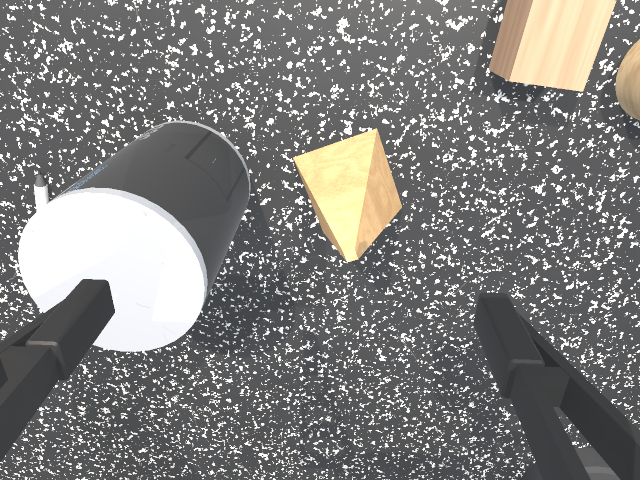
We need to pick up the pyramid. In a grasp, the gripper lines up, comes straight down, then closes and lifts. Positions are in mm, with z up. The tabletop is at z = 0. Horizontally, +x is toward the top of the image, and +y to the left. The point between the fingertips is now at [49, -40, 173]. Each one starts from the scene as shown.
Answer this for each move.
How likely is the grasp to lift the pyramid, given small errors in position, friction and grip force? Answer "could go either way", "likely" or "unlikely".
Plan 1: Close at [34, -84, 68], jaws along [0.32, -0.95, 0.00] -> could go either way
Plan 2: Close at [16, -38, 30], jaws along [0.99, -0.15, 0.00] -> unlikely
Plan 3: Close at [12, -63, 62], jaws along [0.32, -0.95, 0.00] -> likely
